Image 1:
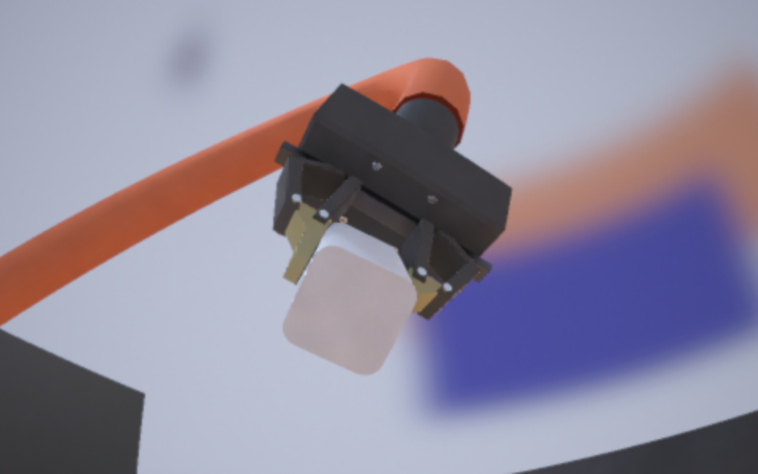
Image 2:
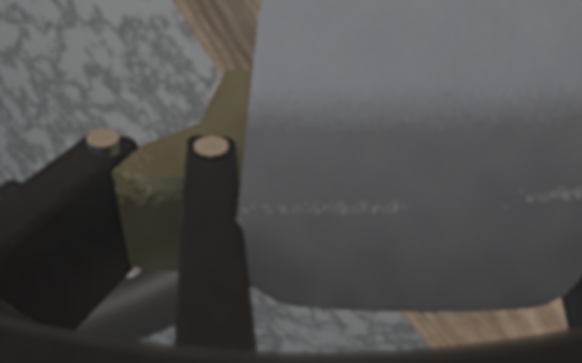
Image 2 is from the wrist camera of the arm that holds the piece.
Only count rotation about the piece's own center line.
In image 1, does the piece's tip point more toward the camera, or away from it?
Toward
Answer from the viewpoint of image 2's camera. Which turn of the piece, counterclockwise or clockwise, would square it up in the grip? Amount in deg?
Counterclockwise, 4.4°
